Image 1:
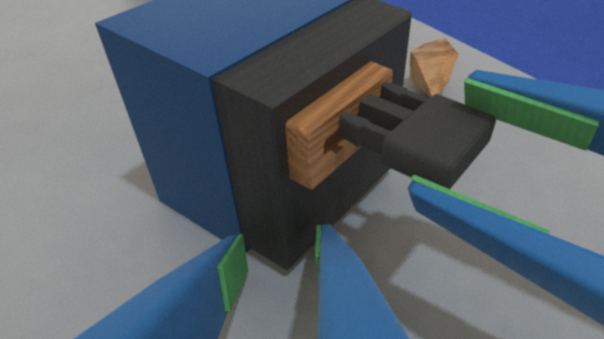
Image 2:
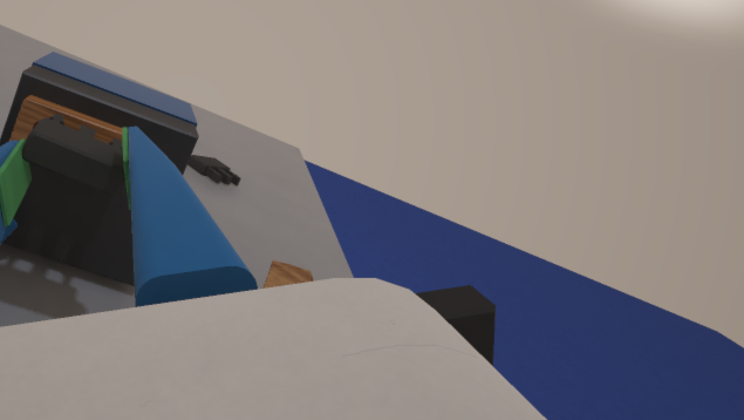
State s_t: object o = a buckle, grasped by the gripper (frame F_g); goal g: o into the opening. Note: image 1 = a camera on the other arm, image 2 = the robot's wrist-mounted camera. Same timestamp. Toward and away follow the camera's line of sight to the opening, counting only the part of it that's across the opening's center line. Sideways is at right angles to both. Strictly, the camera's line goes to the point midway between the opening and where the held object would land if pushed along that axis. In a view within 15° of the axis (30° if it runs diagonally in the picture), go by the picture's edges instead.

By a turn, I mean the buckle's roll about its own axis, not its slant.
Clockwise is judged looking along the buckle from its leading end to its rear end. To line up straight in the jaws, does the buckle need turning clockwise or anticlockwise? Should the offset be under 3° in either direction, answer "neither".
clockwise
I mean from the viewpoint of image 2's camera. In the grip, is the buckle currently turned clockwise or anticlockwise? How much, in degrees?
30° clockwise
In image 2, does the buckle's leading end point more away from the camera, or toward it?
away
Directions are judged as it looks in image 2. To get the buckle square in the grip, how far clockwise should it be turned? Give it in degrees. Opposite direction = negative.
-30
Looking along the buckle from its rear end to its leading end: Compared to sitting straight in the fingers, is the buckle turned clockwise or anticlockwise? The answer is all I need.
clockwise
